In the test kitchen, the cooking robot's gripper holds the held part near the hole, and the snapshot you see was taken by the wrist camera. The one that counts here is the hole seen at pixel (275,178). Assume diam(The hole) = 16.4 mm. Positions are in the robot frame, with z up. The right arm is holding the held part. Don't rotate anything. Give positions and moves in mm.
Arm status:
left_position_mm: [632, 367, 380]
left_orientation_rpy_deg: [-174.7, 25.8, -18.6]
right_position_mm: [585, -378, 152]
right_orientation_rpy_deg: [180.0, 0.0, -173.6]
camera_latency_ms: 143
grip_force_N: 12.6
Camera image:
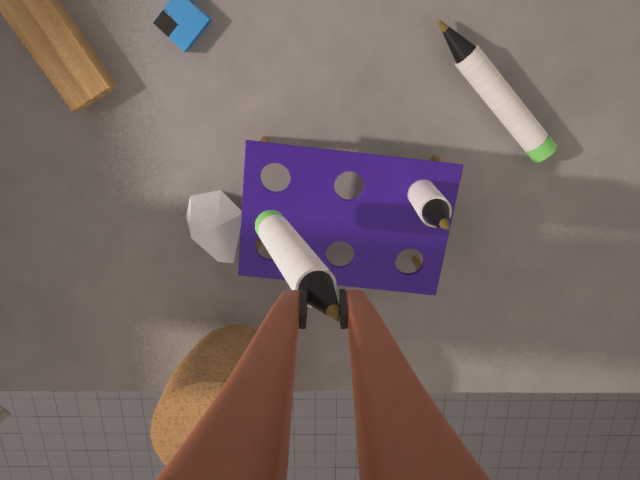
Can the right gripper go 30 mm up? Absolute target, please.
[585, -378, 182]
